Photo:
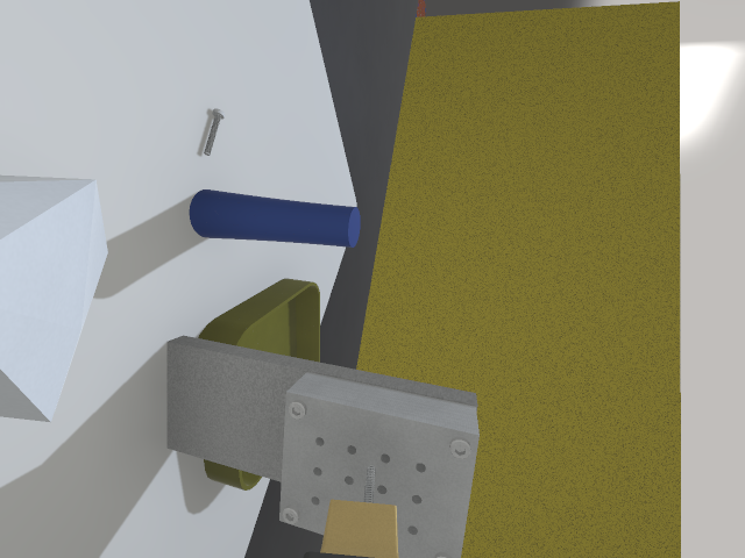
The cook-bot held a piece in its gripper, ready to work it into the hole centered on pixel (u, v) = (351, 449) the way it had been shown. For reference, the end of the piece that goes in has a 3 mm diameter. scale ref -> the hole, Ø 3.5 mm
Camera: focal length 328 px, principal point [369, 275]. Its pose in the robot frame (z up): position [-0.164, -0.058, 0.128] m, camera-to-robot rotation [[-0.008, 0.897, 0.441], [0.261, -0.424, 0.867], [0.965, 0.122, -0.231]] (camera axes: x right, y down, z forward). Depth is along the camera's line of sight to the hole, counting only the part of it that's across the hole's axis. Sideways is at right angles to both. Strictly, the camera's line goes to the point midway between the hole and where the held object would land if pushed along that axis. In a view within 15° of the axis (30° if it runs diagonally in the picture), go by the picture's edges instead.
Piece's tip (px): [371, 468]
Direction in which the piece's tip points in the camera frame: [0.09, -0.31, 0.95]
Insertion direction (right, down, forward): [0.25, -0.12, 0.96]
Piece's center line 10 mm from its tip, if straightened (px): [363, 490]
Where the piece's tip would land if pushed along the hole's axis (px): [376, 455]

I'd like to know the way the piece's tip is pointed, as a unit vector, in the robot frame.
[0.14, 0.98, -0.17]

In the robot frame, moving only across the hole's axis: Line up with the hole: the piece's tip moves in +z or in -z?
-z

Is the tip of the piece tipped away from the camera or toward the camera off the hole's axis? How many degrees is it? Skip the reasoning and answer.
Toward, 7.2°

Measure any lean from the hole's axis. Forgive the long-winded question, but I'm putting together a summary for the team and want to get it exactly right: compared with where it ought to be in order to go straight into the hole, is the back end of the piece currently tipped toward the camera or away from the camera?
Away

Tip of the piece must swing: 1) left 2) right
2

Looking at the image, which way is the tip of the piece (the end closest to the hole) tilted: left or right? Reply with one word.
left

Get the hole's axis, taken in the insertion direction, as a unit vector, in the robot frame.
[0.31, 0.95, 0.00]

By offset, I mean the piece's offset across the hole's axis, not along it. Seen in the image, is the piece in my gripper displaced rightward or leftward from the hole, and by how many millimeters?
Rightward, 9 mm
